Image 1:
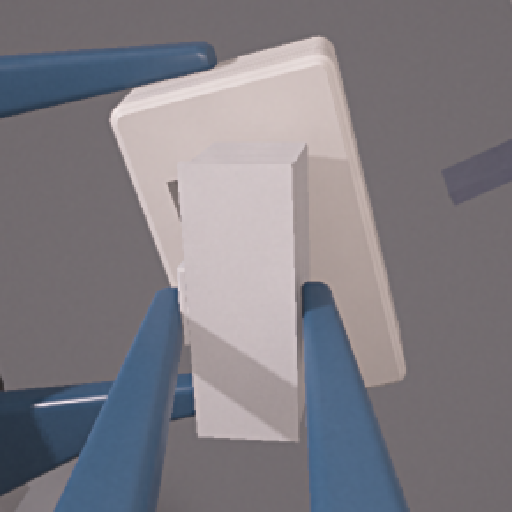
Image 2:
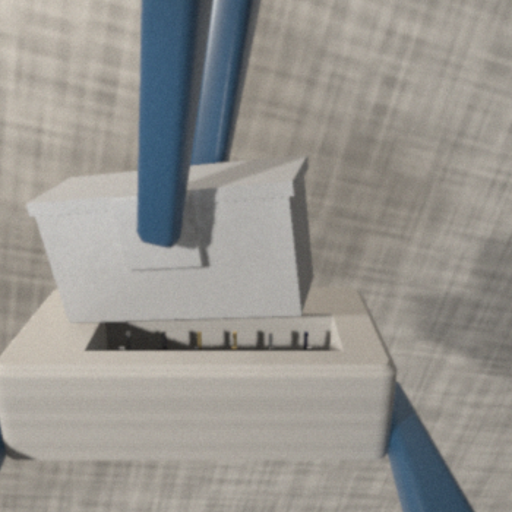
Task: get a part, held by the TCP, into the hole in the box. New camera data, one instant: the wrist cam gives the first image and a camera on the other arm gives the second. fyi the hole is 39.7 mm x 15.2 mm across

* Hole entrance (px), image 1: (246, 279)
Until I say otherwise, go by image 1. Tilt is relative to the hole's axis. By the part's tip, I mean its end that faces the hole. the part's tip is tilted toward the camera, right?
no
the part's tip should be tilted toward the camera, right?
yes
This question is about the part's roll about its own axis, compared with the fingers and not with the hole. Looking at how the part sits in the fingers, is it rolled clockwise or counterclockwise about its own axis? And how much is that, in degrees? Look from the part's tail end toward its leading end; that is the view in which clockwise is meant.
1° clockwise
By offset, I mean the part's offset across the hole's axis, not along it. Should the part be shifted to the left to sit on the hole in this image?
Yes
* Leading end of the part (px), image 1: (265, 261)
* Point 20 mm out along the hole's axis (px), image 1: (233, 343)
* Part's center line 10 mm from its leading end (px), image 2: (181, 244)
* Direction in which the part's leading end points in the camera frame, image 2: [0.14, 0.86, 0.50]
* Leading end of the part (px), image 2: (192, 301)
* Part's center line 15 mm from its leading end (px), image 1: (248, 296)
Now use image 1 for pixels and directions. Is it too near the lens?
Yes
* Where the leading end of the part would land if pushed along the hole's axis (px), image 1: (266, 252)
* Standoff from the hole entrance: 3 mm
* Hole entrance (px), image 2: (216, 331)
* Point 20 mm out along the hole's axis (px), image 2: (213, 208)
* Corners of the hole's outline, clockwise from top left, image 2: (104, 314), (332, 314), (344, 351), (83, 351)
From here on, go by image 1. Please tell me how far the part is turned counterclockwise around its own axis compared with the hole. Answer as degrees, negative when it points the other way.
-13
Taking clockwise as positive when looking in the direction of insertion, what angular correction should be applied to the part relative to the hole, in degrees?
-13°
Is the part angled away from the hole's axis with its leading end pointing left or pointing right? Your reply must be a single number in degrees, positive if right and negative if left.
6
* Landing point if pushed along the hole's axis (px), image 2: (193, 320)
